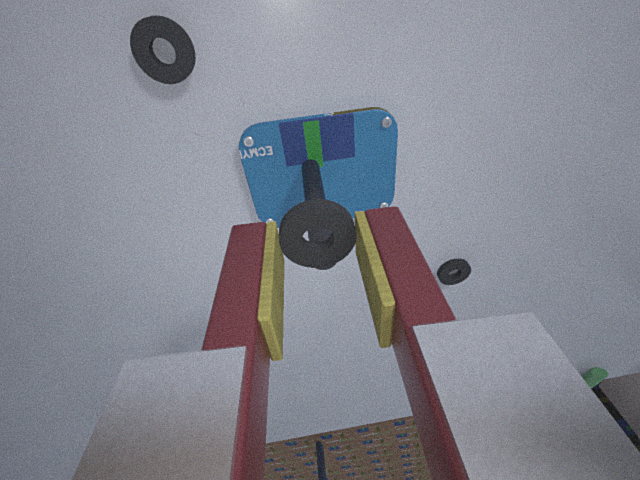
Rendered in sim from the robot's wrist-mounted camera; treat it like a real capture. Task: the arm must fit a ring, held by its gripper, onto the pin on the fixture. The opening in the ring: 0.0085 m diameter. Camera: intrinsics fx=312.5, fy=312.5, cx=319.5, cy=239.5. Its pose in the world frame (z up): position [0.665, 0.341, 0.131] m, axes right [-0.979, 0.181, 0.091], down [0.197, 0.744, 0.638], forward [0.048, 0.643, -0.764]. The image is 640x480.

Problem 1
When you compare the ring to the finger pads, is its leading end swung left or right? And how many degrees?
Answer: 0.6° left
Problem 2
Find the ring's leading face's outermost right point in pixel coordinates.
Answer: [353, 225]
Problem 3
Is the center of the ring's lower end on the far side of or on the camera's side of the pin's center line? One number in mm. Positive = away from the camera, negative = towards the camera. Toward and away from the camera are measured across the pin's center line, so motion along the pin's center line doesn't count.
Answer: -13
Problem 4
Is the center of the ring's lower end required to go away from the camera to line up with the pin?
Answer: Yes
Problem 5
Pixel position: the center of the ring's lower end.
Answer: [316, 230]
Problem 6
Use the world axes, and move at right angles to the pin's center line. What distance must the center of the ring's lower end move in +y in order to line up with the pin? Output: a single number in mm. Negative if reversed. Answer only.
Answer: 13
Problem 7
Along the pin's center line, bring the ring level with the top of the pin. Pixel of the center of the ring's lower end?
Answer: [316, 227]
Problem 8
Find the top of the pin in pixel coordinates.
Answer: [324, 260]
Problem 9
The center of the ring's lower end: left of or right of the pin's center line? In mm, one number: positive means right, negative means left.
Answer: -1
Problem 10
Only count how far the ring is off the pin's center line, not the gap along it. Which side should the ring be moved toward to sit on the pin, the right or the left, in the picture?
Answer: right
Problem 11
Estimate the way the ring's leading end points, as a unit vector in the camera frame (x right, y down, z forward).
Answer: [-0.09, -0.64, 0.76]
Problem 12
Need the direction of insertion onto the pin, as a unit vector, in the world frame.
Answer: [0.00, 0.00, -1.00]
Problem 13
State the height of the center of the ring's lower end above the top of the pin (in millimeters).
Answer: 1
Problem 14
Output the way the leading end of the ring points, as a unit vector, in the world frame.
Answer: [0.00, 0.00, -1.00]
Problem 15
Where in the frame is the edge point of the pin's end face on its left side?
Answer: [310, 262]
